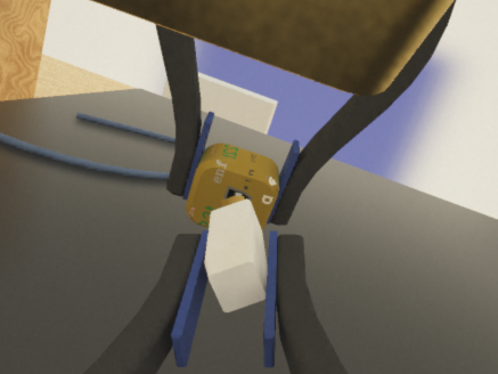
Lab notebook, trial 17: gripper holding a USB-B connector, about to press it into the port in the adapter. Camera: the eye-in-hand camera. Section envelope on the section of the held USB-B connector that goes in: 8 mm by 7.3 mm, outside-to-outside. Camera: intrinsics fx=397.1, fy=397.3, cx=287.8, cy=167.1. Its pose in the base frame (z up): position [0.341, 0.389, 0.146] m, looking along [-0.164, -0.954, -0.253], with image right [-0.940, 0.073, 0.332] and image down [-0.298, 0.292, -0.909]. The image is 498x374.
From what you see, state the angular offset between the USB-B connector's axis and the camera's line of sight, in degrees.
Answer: 23.8
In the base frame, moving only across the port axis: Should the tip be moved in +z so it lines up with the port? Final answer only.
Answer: No
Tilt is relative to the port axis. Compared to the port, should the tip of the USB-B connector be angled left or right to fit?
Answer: Right.
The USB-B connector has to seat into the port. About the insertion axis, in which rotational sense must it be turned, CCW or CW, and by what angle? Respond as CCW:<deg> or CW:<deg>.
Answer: CW:37.2
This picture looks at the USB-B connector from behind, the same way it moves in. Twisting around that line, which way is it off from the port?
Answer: Counterclockwise.
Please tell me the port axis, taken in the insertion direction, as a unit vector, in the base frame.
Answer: [0.00, -0.98, 0.19]
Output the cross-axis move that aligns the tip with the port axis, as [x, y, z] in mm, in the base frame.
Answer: [-0.2, -0.8, -4.2]
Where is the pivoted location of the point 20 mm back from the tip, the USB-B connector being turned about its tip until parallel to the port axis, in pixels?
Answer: [229, 244]
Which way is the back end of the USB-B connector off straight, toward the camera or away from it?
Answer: Toward the camera, by 10.4°.
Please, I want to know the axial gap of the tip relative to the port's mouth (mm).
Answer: 9.7
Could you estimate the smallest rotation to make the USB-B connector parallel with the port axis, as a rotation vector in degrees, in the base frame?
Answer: [-11, -1, -4]
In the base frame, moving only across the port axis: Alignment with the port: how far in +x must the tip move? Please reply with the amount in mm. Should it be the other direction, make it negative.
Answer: -0.2
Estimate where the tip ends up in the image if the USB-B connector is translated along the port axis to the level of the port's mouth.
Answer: [239, 191]
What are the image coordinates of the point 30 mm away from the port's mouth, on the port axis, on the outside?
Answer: [225, 255]
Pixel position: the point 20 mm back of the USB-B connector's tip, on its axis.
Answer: [237, 234]
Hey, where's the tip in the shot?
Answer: [236, 206]
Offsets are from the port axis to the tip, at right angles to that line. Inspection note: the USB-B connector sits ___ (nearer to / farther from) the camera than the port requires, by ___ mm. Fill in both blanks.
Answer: Nearer to, 4.3 mm
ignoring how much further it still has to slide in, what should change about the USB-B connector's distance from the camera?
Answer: make it farther
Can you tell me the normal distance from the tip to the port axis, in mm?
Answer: 4.3
